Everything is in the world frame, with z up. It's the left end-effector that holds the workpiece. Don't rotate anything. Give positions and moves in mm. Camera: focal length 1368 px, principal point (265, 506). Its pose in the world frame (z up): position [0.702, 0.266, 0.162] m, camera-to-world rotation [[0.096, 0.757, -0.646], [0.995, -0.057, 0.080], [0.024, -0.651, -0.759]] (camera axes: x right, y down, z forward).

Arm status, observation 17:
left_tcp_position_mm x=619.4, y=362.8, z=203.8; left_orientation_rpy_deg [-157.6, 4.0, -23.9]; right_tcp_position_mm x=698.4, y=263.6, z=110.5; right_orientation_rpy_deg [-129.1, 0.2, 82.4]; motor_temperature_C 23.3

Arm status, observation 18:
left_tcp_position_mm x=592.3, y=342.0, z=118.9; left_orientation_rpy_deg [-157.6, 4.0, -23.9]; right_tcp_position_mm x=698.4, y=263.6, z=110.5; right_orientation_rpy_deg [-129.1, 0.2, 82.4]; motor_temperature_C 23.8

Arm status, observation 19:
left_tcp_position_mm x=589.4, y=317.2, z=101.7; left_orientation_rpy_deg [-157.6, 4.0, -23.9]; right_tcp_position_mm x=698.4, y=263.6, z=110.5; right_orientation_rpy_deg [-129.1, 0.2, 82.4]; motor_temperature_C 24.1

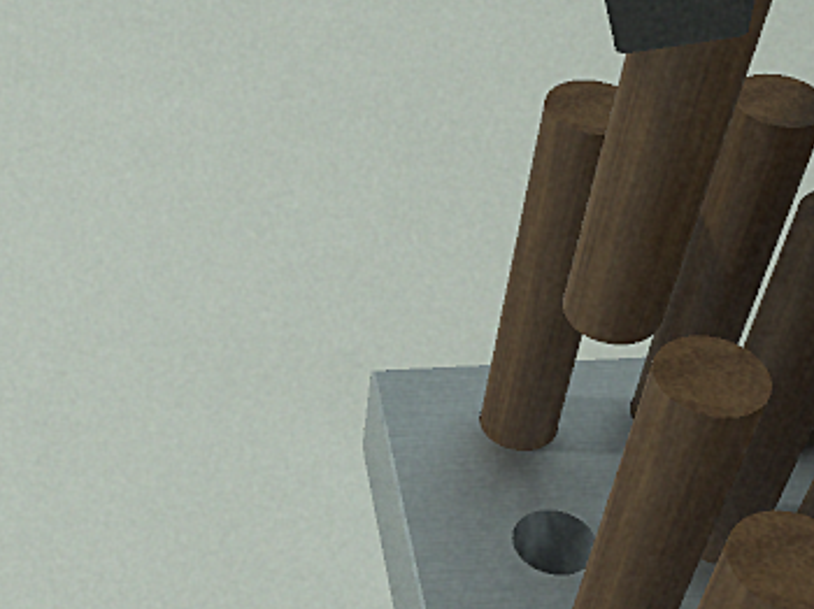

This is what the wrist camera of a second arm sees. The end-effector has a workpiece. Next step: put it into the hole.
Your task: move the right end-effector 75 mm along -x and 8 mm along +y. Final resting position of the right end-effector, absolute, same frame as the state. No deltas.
x=623.4, y=271.6, z=110.5
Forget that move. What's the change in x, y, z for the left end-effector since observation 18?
x=-2.9, y=-24.8, z=-17.2
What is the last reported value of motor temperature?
24.1 C
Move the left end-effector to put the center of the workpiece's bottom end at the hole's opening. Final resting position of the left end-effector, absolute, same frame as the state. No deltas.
x=590.2, y=318.0, z=60.3
